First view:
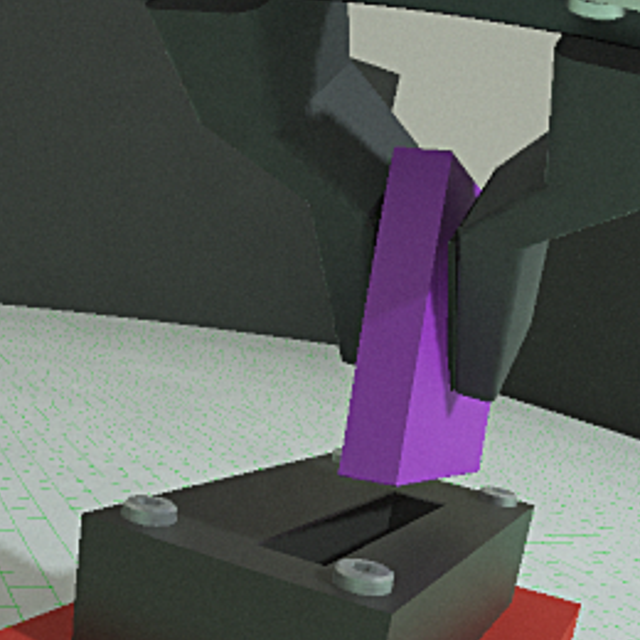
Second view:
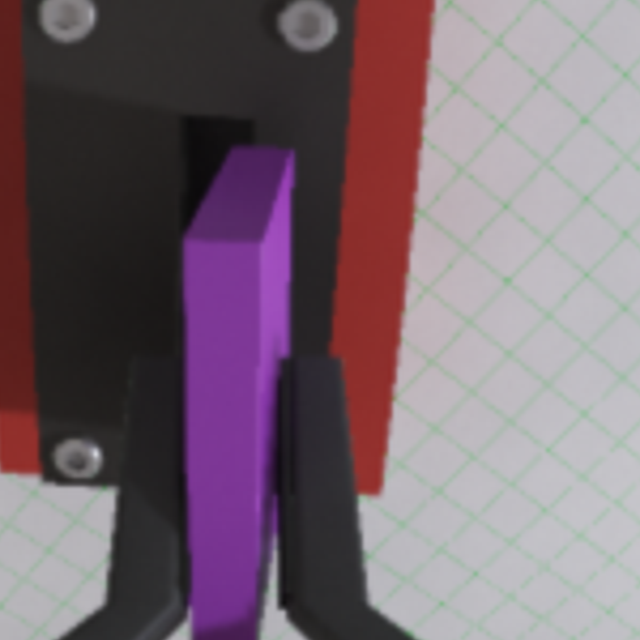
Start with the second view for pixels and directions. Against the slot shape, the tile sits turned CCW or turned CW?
CCW
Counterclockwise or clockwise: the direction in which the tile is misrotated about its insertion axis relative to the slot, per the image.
counterclockwise
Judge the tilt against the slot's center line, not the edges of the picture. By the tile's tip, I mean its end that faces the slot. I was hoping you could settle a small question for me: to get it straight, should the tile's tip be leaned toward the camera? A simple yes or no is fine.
Yes
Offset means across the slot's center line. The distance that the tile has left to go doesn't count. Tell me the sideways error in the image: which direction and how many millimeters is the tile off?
Right, 6.1 mm
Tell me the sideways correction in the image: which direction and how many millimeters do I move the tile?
Left, 6.1 mm
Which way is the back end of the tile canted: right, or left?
It's canted left.
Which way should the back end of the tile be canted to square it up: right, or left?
It should be canted right.
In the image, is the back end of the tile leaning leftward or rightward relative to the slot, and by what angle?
Leftward, 4°
